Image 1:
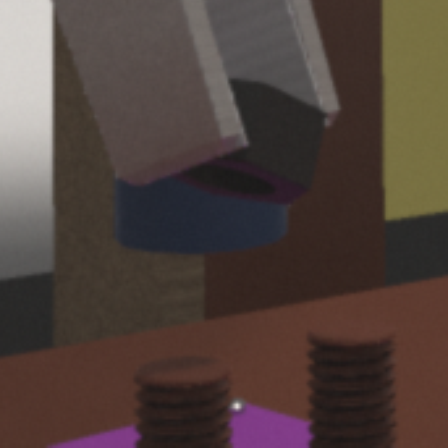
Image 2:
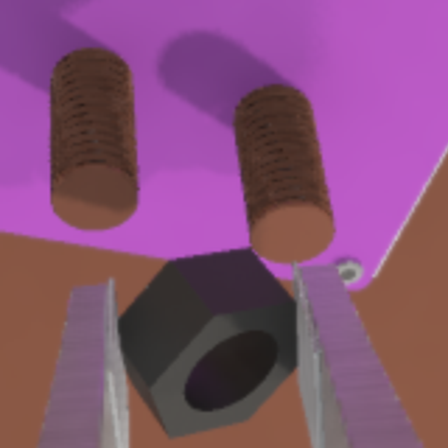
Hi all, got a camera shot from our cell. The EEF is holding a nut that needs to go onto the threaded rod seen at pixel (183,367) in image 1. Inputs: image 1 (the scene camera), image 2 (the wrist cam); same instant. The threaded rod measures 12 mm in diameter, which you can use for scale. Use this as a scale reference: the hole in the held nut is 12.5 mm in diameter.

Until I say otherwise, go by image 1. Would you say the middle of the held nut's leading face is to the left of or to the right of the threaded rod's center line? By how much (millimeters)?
5.6 mm right
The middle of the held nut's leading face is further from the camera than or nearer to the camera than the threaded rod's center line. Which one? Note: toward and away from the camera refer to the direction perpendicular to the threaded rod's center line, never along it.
further
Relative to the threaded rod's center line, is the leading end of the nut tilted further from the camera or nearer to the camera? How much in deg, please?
21.5 degrees nearer
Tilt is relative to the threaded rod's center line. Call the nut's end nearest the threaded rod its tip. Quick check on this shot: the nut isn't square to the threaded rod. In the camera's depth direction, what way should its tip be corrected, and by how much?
Away from the camera, 21.5°
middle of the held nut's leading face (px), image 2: [187, 313]
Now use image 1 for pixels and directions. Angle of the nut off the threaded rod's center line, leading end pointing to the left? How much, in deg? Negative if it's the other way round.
14.5
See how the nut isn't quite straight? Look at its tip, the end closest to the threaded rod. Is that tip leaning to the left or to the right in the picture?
Left
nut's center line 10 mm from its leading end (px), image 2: [230, 370]
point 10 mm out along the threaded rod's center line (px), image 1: [183, 283]
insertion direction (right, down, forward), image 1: [0.01, 1.00, -0.04]
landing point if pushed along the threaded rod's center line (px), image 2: [177, 193]
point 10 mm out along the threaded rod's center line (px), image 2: [96, 256]
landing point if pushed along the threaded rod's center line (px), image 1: [229, 347]
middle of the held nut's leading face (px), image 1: [227, 179]
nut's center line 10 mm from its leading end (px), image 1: [246, 103]
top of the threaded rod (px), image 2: [94, 201]
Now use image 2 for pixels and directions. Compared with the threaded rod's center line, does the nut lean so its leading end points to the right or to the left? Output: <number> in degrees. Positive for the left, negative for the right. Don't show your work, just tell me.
25.7
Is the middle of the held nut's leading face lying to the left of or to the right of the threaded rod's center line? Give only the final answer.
right
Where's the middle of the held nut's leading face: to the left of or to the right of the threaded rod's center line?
right
